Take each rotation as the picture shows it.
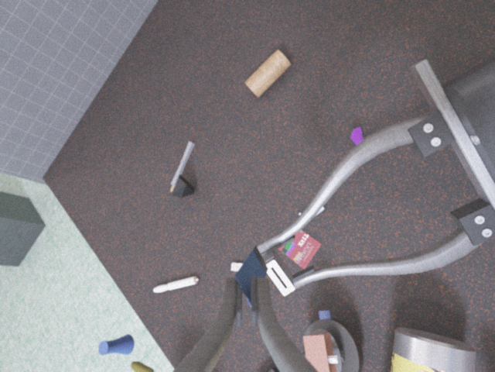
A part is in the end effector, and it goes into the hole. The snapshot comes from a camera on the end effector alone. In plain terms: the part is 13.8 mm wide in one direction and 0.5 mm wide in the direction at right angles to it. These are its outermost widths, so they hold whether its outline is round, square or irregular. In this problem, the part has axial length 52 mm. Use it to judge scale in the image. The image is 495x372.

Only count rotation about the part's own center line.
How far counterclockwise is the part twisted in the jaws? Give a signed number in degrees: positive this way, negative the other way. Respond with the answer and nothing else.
29

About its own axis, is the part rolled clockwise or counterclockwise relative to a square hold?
Counterclockwise
